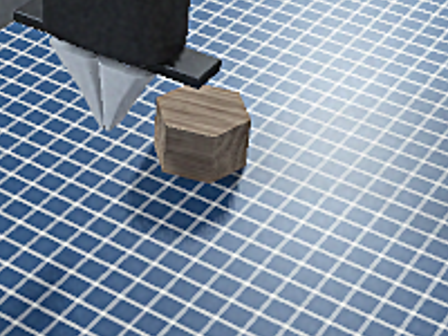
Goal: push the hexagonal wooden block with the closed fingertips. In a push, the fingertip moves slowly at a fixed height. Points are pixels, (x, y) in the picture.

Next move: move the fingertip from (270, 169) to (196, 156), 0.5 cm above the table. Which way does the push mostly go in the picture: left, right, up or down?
left

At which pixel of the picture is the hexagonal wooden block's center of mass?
(201, 131)

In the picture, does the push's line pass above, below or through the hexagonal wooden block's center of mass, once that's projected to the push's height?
Below it

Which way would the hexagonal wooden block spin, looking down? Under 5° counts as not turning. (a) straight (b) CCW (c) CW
c
